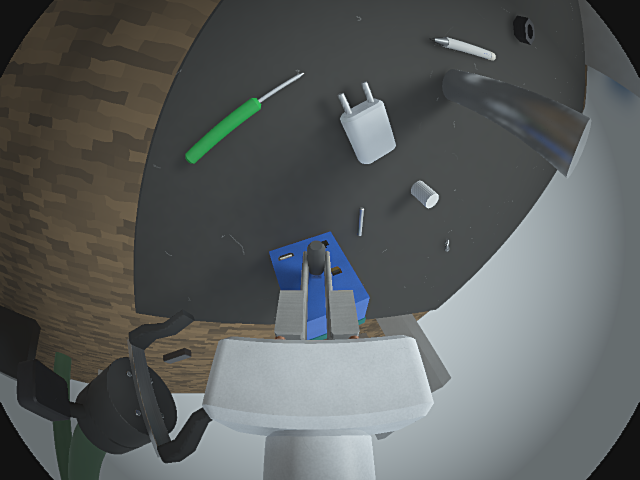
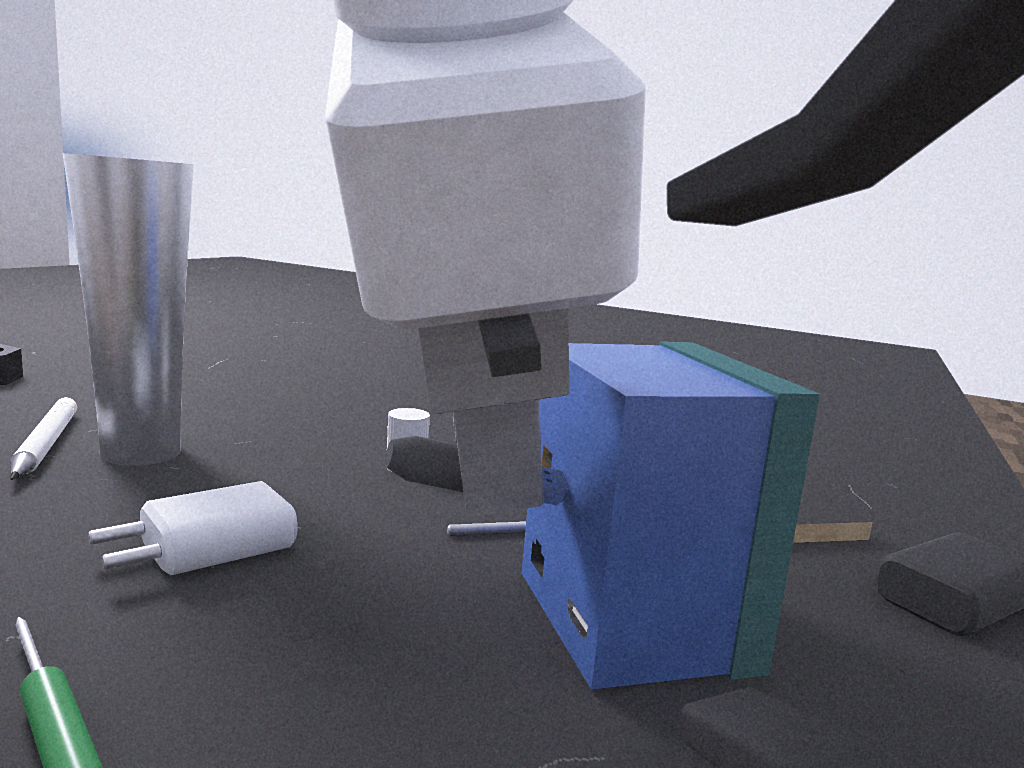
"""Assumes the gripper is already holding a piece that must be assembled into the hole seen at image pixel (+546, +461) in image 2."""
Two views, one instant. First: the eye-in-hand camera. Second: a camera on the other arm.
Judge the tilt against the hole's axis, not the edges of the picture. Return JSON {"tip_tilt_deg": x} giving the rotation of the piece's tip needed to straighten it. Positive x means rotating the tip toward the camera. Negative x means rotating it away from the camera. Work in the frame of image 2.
{"tip_tilt_deg": 6}
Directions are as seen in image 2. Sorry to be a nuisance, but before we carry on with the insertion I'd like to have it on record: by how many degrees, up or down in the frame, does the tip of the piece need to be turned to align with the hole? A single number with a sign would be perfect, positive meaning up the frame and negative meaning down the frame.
+13°
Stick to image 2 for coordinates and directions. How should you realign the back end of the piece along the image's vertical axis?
Tilt it down
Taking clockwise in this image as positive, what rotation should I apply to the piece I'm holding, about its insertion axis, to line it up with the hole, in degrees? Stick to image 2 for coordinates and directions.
-21°
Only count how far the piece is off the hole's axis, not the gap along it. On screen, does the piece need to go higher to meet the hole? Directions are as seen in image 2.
Yes
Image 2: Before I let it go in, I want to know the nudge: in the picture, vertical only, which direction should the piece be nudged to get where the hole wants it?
Up
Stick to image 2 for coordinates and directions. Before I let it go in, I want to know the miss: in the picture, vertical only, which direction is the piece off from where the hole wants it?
Down
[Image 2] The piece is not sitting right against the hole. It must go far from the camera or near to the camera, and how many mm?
Far from the camera, by 14.7 mm.
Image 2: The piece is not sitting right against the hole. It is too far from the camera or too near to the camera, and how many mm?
Too near to the camera, by 14.7 mm.
